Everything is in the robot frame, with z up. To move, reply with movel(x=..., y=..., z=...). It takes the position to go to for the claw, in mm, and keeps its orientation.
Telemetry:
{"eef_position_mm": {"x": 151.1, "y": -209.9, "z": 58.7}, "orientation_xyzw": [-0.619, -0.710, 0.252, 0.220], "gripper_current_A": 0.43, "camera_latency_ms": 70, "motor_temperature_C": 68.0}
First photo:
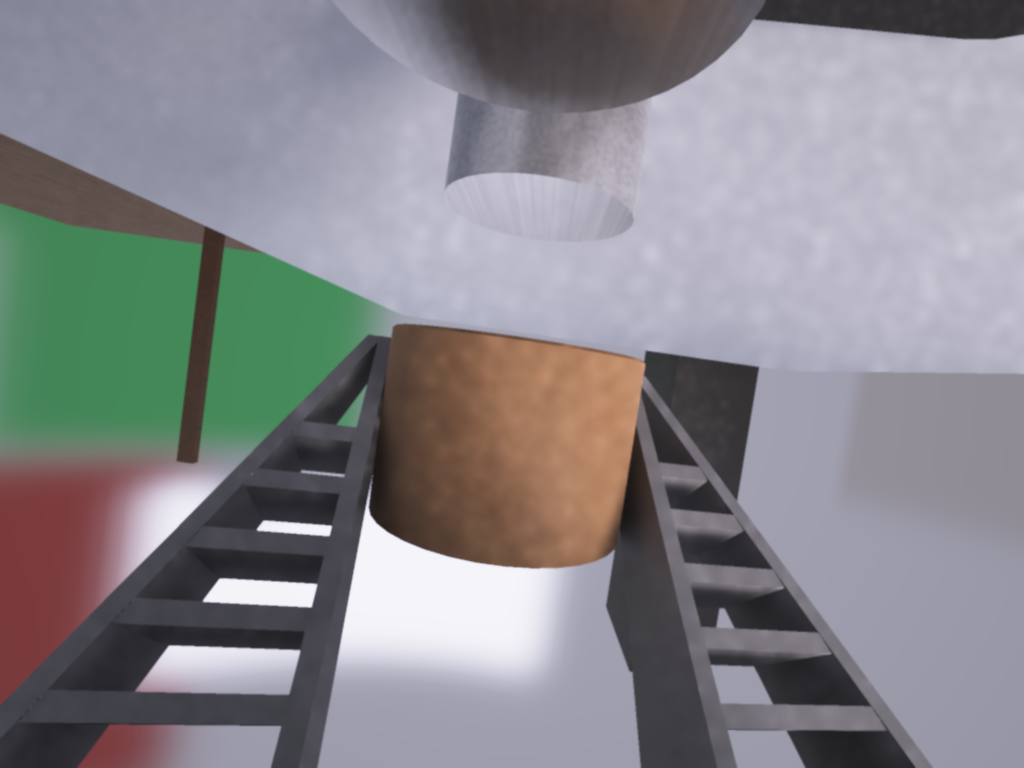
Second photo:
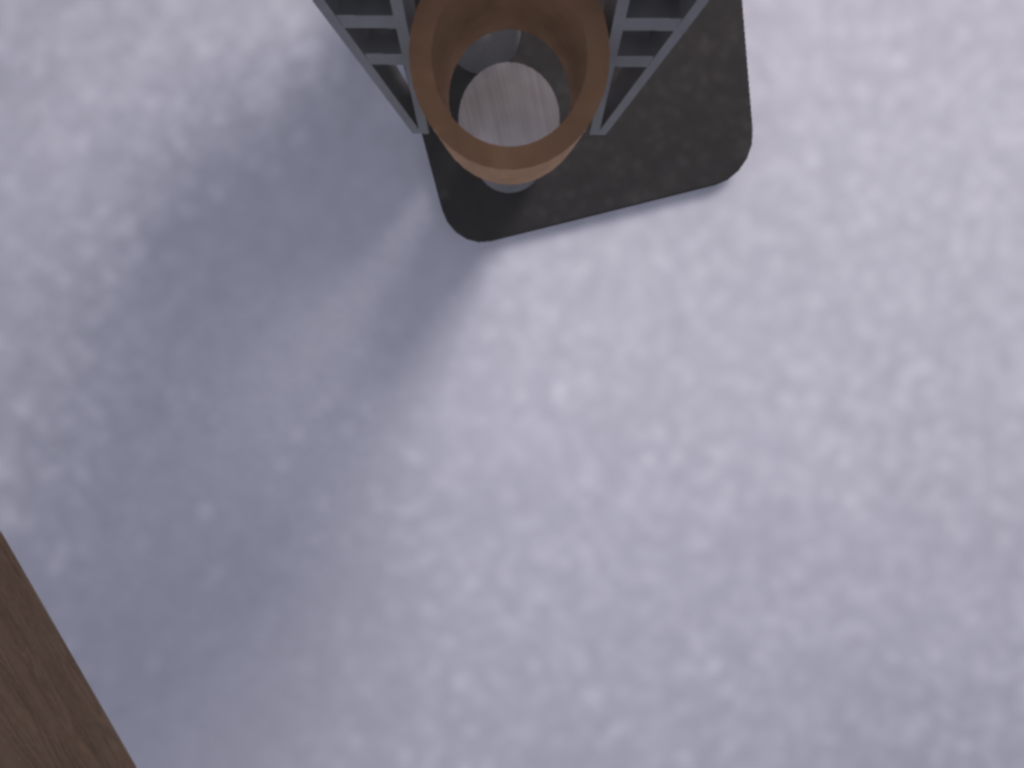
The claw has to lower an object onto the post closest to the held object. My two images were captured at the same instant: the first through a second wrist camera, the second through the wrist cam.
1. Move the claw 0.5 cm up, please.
movel(x=151.1, y=-209.9, z=63.7)
